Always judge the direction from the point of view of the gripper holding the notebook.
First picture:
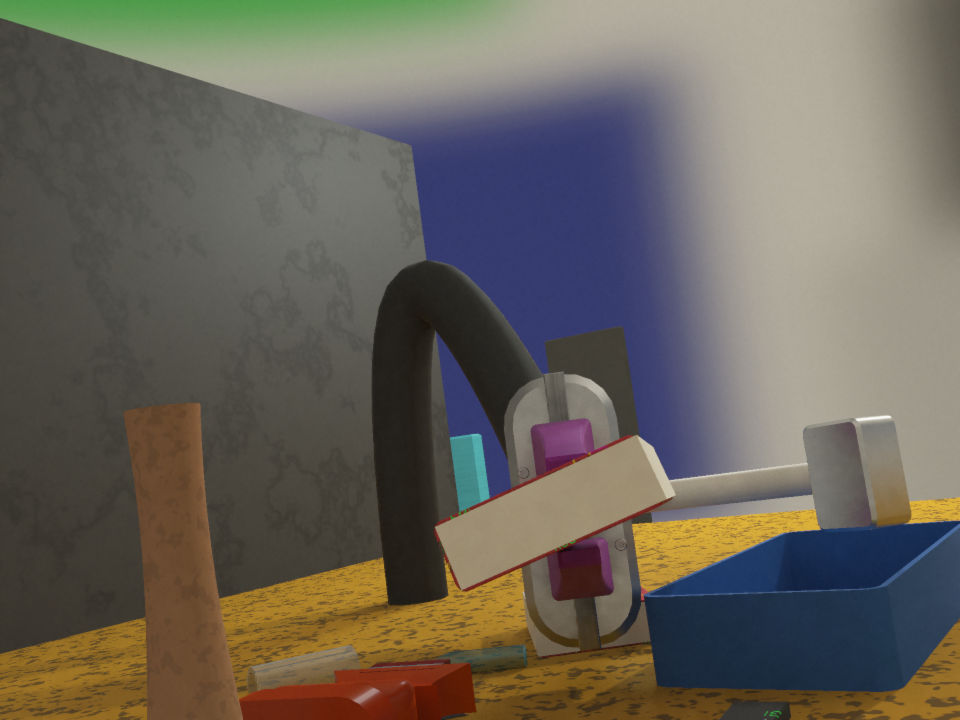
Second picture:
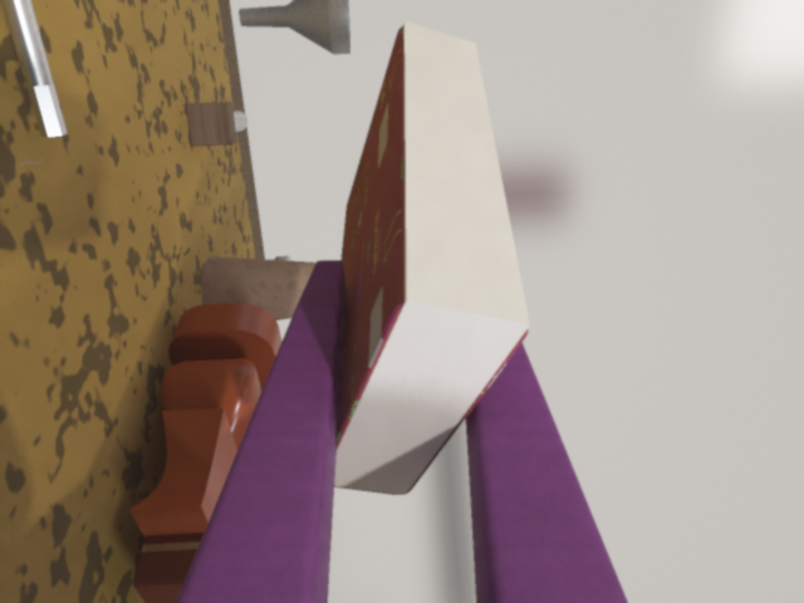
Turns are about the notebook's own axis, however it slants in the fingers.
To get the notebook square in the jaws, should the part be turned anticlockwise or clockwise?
anticlockwise
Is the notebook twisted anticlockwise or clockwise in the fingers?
clockwise
